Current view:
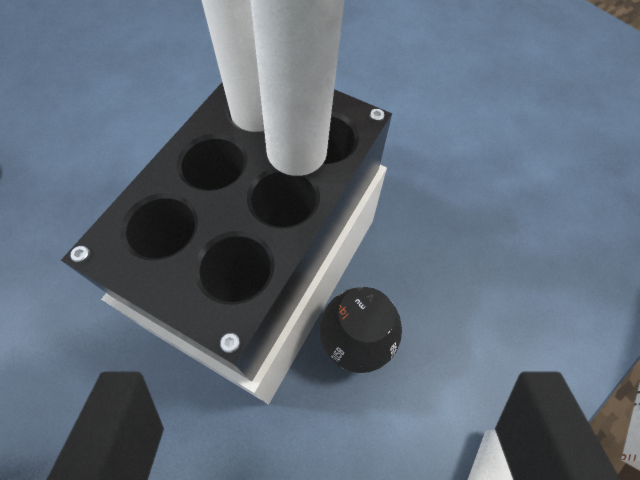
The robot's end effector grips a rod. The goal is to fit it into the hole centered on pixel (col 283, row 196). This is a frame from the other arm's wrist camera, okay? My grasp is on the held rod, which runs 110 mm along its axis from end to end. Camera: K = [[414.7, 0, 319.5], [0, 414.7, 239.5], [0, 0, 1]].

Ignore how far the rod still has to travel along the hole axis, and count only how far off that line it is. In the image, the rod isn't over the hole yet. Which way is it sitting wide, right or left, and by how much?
Right, 7.3 mm
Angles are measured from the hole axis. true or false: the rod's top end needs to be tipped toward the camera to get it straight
false
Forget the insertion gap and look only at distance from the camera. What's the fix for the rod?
Move it toward the camera.
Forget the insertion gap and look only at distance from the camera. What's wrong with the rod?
Too far from the camera.
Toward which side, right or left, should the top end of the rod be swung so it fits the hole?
left
